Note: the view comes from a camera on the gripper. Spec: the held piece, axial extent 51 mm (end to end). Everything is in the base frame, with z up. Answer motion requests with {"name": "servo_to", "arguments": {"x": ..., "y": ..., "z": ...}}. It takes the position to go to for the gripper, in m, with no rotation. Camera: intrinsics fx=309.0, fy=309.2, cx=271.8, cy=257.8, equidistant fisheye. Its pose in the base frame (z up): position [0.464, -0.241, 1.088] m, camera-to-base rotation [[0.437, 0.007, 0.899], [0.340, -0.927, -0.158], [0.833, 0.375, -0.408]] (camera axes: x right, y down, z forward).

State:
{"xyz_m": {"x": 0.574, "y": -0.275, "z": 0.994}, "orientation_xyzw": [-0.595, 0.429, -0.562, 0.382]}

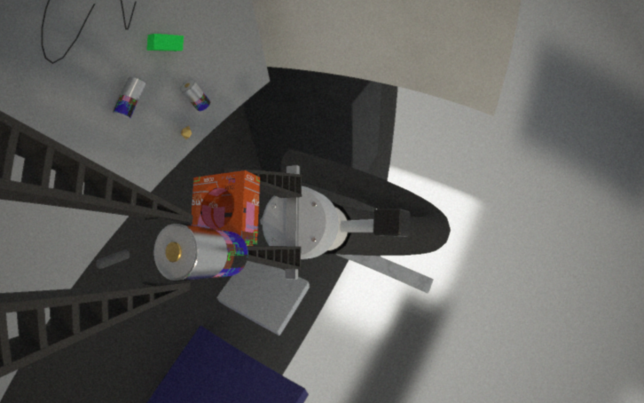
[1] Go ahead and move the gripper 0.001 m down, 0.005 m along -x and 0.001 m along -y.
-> {"name": "servo_to", "arguments": {"x": 0.569, "y": -0.276, "z": 0.993}}

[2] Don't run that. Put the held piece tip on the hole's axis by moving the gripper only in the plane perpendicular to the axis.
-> {"name": "servo_to", "arguments": {"x": 0.574, "y": -0.253, "z": 0.970}}

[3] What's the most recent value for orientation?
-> [-0.595, 0.429, -0.562, 0.382]
